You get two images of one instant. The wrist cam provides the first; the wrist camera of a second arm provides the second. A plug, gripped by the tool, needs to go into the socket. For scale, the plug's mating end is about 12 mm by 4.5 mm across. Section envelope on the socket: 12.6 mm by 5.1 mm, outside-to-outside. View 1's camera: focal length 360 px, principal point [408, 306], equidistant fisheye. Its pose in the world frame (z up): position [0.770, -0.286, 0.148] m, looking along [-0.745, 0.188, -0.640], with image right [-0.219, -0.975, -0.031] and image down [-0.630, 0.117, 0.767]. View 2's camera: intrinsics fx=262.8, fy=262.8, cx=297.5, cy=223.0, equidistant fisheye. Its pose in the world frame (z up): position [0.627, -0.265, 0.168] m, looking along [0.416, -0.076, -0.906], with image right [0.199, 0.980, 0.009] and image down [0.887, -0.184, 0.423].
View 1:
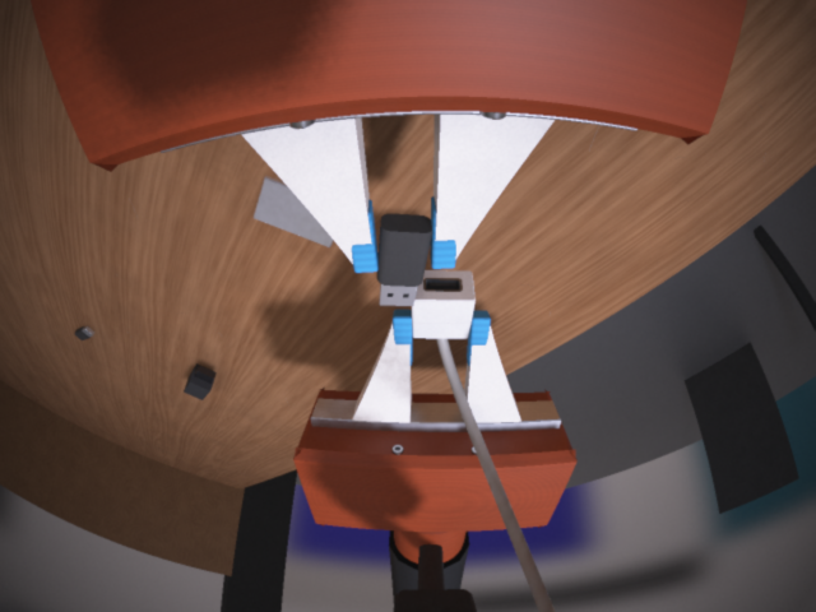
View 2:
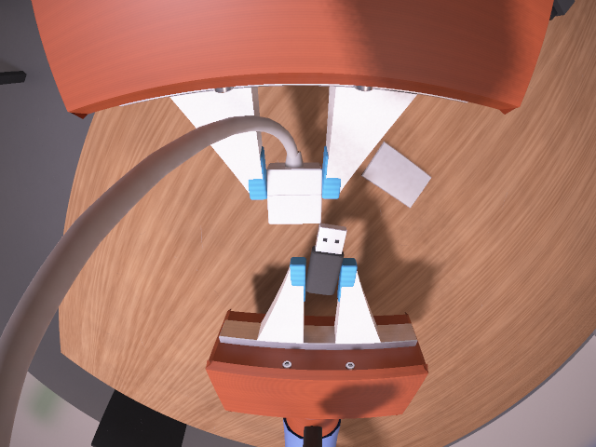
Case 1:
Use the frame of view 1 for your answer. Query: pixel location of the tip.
[396, 301]
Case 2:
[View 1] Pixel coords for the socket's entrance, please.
[443, 284]
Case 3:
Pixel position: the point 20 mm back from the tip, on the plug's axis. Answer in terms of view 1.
[402, 259]
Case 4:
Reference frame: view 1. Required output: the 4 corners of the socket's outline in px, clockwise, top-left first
[425, 279], [459, 279], [460, 290], [425, 289]
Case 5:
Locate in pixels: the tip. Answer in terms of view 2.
[333, 226]
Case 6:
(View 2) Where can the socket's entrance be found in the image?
[294, 217]
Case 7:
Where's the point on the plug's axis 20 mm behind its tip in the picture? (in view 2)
[325, 265]
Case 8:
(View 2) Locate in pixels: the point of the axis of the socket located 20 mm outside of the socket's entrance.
[295, 254]
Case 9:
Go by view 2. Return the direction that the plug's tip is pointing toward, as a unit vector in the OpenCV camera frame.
[0.13, -0.90, -0.41]
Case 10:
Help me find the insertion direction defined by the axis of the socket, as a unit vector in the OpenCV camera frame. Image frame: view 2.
[-0.01, -0.91, -0.41]
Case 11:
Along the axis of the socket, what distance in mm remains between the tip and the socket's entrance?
0.9 mm
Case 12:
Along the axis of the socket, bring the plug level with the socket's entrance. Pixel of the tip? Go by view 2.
[333, 224]
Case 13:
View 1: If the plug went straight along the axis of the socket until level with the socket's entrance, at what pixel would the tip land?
[396, 302]
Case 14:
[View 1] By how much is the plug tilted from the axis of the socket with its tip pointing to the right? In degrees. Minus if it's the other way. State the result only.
-7.8
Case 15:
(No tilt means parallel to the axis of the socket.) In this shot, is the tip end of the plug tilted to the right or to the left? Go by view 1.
It's tilted to the left.
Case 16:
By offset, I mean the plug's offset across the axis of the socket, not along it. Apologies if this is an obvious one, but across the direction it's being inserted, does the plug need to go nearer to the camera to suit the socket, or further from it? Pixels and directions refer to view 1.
further
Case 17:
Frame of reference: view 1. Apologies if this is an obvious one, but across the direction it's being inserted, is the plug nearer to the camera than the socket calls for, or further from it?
nearer
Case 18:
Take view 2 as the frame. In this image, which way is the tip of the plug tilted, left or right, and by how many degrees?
Right, 7.8 degrees
